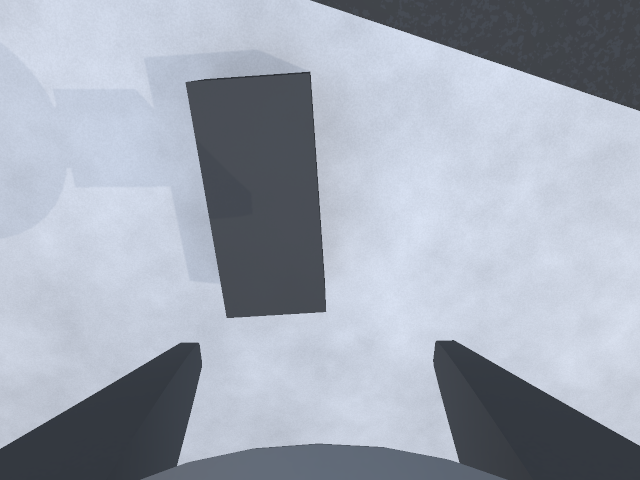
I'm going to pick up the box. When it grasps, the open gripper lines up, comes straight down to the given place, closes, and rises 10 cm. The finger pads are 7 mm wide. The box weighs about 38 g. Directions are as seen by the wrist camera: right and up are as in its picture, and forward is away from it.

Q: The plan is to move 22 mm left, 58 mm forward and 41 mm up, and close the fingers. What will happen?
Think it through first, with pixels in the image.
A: Open fingertips: (186, 211) and (340, 210)
Their height above the table: 41 mm
Way in: clear.
Between the pads: nothing. They close 9 mm short of it.
Answer: The fingers miss it, and close on air.
